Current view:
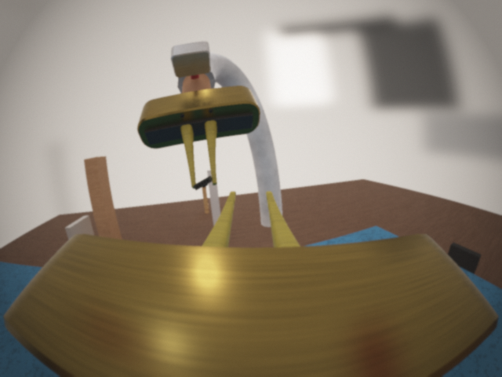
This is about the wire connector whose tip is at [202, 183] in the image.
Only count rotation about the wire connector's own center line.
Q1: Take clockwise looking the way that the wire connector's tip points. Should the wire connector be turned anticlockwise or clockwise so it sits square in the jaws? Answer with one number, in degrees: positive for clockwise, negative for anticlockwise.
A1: -19.7
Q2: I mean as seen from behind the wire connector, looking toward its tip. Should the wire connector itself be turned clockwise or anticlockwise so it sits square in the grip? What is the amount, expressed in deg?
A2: Anticlockwise, 19.7 degrees
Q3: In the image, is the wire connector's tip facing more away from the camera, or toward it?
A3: Toward
